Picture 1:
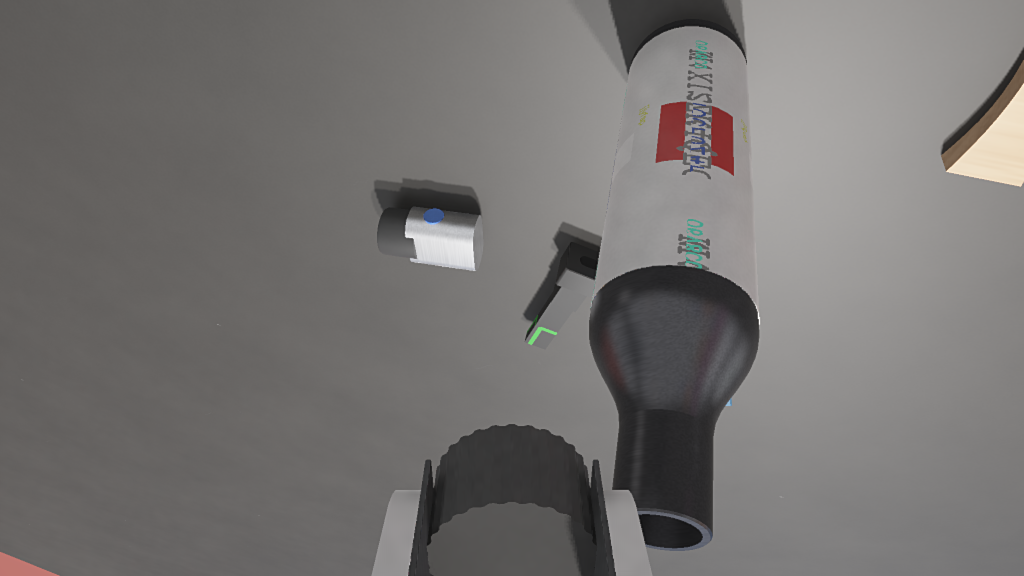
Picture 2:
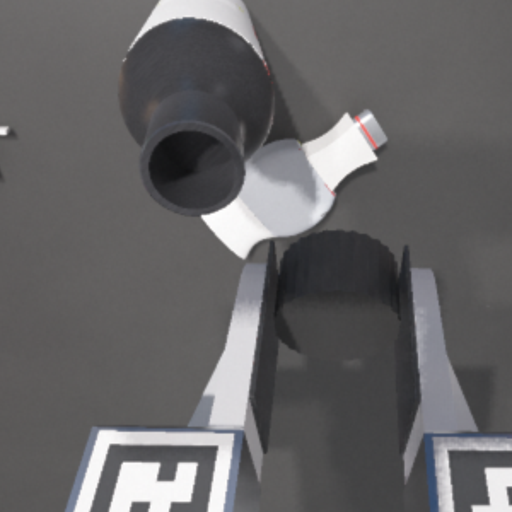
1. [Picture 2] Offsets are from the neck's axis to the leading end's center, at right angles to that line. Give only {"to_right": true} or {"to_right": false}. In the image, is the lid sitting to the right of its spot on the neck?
{"to_right": true}

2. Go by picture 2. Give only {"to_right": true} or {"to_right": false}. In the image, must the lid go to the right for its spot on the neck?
{"to_right": false}

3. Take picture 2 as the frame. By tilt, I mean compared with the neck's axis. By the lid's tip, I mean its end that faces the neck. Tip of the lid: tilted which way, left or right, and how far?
13° to the right

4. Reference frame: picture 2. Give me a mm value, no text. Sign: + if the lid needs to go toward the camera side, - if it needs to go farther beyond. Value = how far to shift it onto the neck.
20

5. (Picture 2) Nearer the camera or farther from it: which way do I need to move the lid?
Nearer the camera.

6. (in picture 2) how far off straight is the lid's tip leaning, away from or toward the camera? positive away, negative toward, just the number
-17°

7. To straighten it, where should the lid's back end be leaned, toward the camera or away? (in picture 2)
It should be leaned toward the camera.

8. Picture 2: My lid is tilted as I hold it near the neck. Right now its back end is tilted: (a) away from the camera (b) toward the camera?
a
